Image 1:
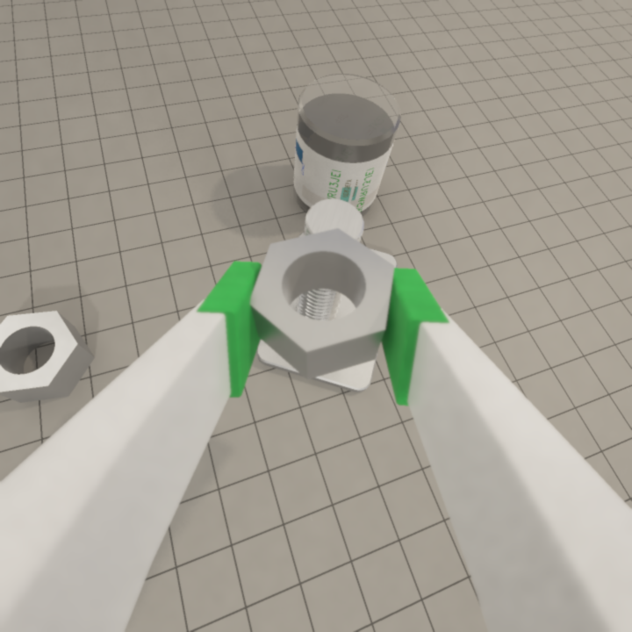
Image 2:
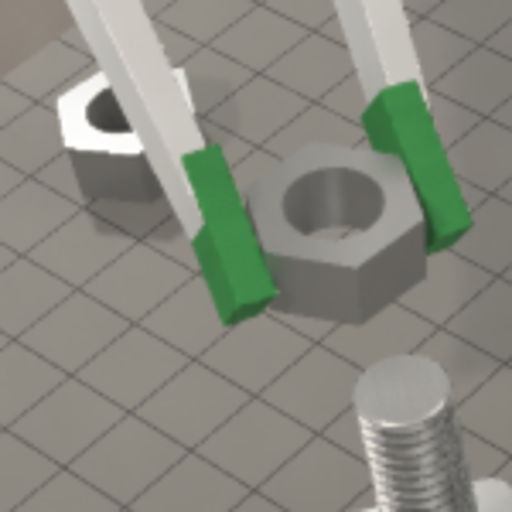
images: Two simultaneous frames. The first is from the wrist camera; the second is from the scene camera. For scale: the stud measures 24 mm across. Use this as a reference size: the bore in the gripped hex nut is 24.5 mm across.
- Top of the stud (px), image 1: x=335, y=220
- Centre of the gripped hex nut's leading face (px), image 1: x=322, y=319
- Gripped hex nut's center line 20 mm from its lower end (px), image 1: x=323, y=284
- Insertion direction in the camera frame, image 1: [-0.09, 0.43, 0.90]
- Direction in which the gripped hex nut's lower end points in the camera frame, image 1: [-0.01, 0.51, 0.86]
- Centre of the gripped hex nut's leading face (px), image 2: x=338, y=262
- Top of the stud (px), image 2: x=401, y=388
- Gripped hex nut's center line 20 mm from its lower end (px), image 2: x=333, y=204
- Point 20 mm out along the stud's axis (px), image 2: x=388, y=328
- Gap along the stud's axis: 3 mm
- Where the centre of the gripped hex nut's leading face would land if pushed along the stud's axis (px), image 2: x=340, y=270
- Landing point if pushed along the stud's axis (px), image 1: x=321, y=322

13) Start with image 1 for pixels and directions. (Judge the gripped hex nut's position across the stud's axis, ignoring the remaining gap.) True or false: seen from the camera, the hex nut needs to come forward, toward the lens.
False

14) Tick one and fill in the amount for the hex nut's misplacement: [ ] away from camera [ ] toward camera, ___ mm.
Toward camera, 44 mm

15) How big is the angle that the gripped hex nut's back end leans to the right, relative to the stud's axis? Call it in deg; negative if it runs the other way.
-6

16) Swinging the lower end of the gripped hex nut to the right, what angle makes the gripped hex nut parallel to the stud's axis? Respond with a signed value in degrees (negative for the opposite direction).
-6

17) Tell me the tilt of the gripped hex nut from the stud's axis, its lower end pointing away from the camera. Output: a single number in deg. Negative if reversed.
-4

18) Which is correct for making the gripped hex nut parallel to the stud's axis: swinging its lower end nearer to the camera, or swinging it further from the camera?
Further

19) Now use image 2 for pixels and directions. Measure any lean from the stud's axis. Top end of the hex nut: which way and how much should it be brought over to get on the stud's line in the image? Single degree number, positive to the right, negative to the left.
-6°
